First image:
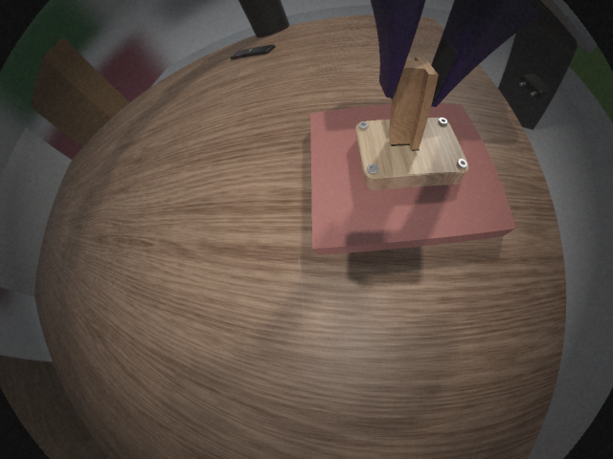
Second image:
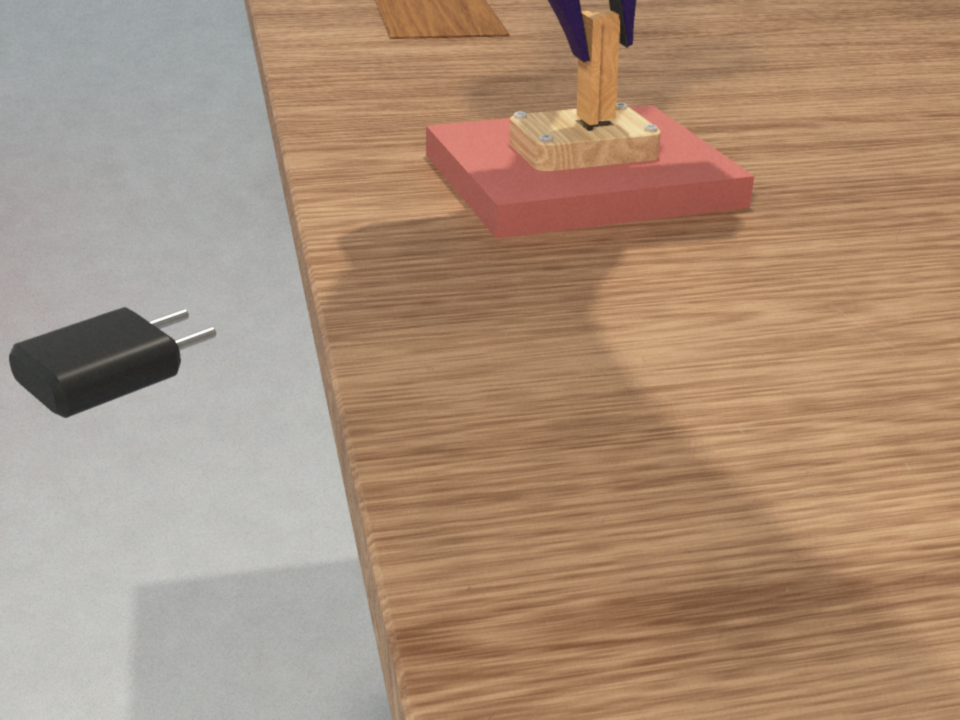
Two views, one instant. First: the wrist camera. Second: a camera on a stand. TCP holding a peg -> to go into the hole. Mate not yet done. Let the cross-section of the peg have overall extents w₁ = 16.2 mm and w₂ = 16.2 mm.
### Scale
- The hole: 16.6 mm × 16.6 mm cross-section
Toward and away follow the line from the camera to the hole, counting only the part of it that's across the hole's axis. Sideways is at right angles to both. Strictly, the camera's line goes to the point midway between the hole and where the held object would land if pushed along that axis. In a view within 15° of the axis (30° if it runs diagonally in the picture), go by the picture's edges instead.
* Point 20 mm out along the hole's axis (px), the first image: (406, 116)

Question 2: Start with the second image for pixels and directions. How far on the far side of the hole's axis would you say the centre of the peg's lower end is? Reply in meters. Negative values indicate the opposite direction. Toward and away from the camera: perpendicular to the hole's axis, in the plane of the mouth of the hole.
0.001
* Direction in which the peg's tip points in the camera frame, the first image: [0.23, 0.31, 0.92]
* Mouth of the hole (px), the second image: (596, 124)

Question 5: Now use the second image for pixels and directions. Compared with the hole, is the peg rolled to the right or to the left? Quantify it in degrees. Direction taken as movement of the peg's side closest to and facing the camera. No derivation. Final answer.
0.0 degrees
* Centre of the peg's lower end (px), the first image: (402, 139)
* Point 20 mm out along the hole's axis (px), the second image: (599, 84)
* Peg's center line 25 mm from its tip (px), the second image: (599, 68)

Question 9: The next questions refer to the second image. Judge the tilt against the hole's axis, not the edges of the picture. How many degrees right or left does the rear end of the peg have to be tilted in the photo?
2.0° right.

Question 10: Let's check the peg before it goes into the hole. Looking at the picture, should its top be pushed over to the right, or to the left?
Right
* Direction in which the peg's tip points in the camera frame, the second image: [0.01, 0.87, 0.49]
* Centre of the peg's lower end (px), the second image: (597, 118)
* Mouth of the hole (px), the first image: (403, 140)
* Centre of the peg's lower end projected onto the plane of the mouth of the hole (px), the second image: (597, 123)
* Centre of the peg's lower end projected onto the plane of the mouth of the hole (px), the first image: (402, 142)
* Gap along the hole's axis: 0.003 m
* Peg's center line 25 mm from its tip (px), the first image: (408, 107)
